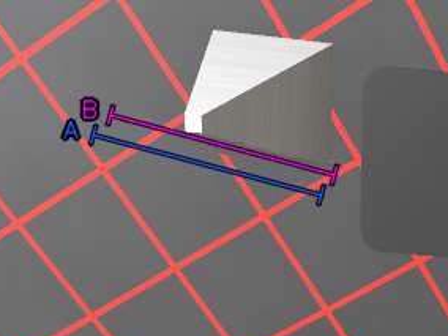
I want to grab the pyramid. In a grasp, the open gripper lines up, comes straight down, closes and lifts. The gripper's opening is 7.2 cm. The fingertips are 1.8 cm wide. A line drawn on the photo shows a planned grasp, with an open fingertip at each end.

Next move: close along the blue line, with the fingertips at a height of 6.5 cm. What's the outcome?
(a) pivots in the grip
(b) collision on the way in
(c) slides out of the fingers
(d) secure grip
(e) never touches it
c
